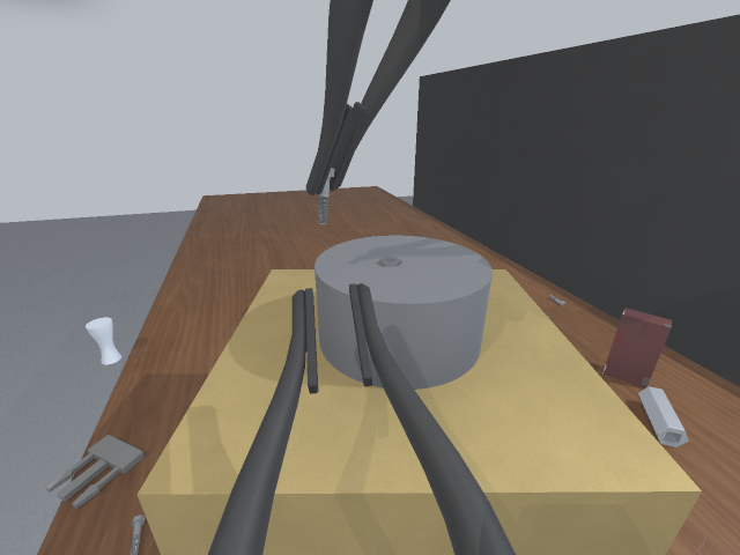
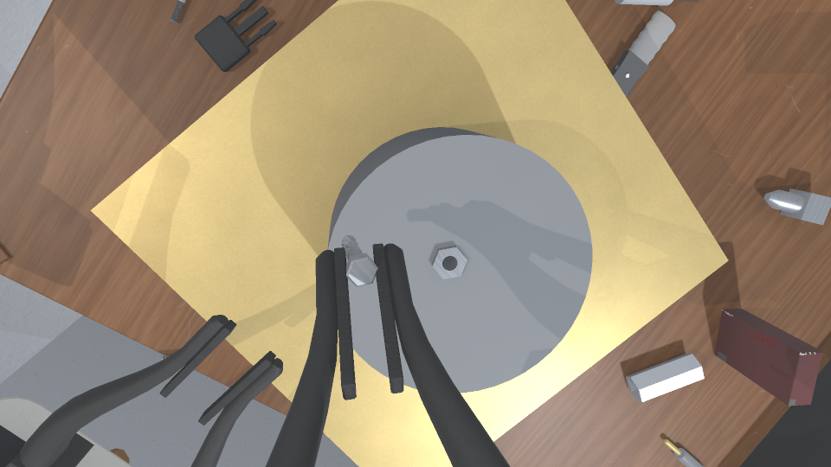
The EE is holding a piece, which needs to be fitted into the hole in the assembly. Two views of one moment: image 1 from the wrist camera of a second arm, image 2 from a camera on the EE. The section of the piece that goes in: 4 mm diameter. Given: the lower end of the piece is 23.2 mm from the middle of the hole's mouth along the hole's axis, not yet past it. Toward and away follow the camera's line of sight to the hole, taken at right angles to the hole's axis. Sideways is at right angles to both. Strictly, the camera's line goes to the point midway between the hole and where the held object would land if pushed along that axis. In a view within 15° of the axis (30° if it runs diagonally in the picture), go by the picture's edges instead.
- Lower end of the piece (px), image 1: (322, 223)
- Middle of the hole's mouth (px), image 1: (390, 260)
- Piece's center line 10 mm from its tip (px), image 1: (323, 199)
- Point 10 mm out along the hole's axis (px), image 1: (391, 240)
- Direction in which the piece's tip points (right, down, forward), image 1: [-0.10, 0.93, 0.34]
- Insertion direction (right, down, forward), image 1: [0.00, 0.91, 0.41]
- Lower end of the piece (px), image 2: (348, 242)
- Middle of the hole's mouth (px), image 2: (449, 263)
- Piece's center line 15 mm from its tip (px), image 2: (357, 260)
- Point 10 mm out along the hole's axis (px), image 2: (456, 273)
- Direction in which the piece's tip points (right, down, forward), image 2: [-0.25, -0.27, 0.93]
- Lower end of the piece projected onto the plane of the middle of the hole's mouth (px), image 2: (348, 221)
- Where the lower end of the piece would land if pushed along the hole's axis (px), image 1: (325, 272)
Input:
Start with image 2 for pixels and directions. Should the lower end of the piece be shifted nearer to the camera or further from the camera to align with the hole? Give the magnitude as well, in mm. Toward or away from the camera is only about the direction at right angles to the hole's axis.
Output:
Further, 24.2 mm
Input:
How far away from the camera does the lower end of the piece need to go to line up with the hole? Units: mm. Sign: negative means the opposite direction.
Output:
24.2
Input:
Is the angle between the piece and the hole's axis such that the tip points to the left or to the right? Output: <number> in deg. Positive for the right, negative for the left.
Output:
-5.8
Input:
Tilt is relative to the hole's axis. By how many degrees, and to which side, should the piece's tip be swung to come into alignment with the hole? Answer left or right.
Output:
5.8 degrees, right
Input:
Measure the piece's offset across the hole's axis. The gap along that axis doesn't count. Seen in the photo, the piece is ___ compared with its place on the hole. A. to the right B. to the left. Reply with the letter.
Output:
B
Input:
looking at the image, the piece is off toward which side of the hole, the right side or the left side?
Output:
the left side
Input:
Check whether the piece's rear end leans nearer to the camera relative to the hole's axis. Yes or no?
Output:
No
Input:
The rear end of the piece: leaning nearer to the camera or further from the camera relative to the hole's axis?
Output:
Further
